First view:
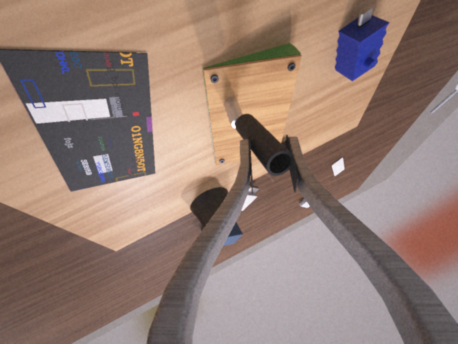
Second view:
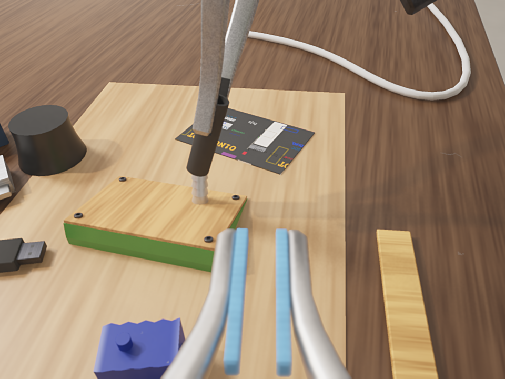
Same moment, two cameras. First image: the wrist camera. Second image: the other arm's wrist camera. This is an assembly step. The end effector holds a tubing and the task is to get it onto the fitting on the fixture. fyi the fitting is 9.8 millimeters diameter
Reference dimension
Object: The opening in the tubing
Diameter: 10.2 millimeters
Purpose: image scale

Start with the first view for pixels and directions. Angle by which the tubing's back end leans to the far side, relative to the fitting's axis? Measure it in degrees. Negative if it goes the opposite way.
-15.0
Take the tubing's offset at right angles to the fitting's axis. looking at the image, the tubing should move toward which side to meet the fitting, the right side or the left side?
the left side
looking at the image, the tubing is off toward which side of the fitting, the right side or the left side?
the right side
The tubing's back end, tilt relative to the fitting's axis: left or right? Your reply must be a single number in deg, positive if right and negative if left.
+9.5
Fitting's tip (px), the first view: [238, 123]
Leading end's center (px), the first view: [245, 124]
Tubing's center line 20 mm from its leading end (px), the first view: [258, 138]
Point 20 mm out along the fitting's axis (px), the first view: [246, 147]
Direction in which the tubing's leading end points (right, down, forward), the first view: [-0.28, -0.56, 0.78]
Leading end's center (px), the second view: [197, 169]
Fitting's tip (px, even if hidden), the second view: [199, 170]
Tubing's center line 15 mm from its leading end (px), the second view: [203, 147]
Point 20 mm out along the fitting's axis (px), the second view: [198, 137]
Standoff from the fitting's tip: 2.0 mm
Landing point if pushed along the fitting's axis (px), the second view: [197, 173]
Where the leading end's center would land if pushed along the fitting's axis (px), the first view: [244, 121]
